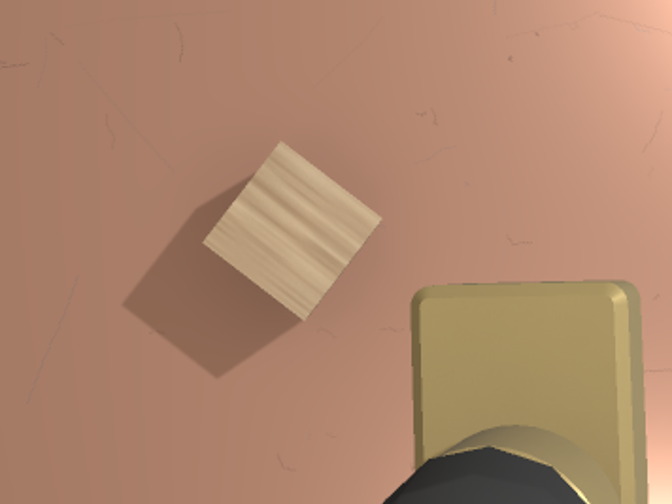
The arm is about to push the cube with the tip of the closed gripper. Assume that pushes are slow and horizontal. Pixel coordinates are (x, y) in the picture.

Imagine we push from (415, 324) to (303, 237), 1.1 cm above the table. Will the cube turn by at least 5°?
No
